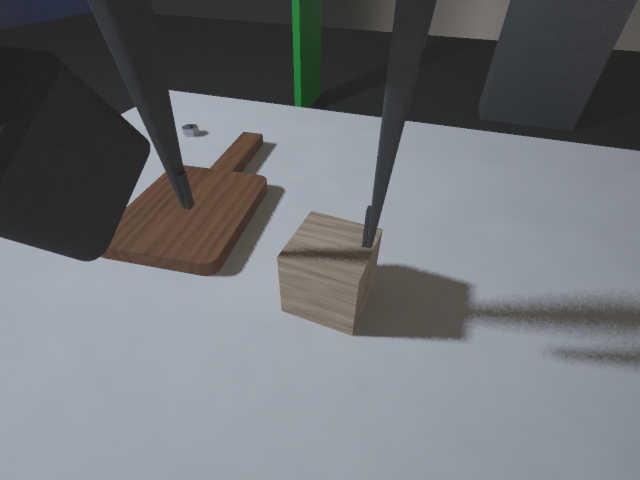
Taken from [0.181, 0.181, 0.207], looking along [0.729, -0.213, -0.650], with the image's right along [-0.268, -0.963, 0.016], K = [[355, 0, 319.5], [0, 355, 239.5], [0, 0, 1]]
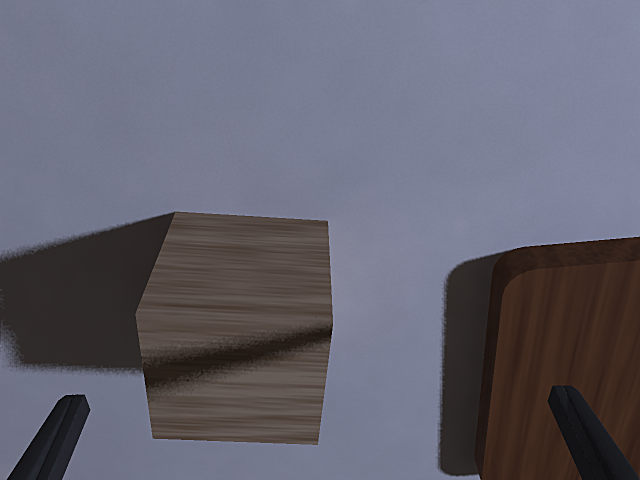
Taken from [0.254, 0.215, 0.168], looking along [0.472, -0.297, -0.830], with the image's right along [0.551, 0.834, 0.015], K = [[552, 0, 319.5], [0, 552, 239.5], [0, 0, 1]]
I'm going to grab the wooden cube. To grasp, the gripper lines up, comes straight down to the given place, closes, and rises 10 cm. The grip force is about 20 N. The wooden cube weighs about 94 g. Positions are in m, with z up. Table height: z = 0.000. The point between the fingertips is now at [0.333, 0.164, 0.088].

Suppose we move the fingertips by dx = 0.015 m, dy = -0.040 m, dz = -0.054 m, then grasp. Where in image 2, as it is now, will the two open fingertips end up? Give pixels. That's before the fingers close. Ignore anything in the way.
[91, 341] and [390, 335]

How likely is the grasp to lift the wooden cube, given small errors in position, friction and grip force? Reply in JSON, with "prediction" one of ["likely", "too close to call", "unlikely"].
{"prediction": "likely"}
